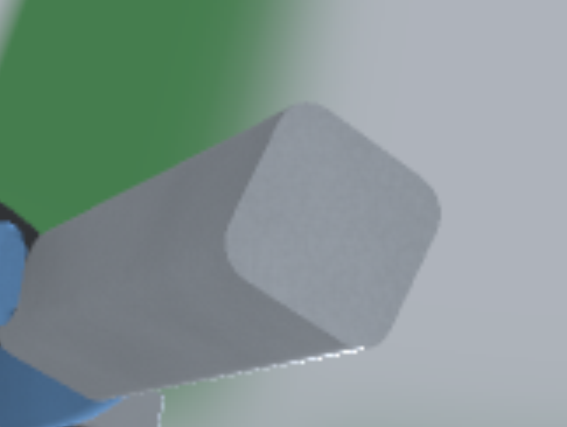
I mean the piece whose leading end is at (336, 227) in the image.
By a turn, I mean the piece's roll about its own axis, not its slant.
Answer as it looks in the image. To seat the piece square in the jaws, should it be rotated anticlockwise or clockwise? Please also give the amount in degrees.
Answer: Anticlockwise, 17°
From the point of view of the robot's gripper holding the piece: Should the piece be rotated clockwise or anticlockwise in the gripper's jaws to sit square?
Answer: Clockwise
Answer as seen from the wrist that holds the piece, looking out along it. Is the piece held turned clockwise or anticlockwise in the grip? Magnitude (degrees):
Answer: Anticlockwise, 17°
